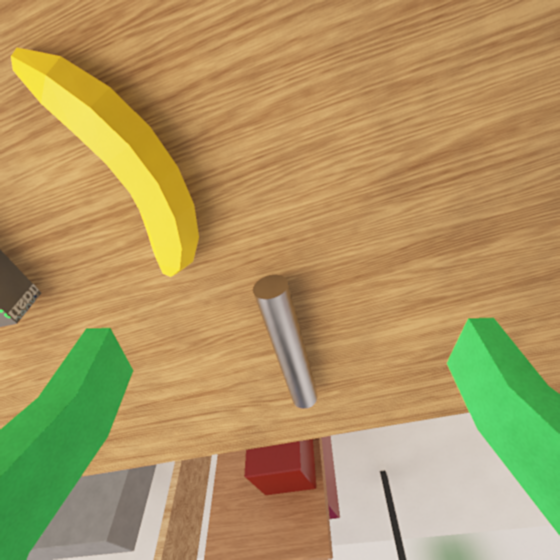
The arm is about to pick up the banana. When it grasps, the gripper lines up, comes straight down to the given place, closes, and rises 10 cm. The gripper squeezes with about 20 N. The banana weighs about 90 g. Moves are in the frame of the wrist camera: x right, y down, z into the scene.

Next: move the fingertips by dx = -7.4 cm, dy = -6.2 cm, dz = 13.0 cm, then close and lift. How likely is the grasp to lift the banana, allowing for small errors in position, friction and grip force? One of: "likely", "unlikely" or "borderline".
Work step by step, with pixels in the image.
Open fingertips: [103, 217] and [243, 213]
Their height above the table: 0.4 cm
Way in: clear.
The fingers overlap it by 2.6 cm from their tips.
Width at the pads: 3.4 cm
Once gripped, the pads press on it head-on.
Weight: about 90 g
Center of mass: [140, 180], 3.5 cm horizontally from the middle of where it's gripped
The pads can hold that.
Answer: likely
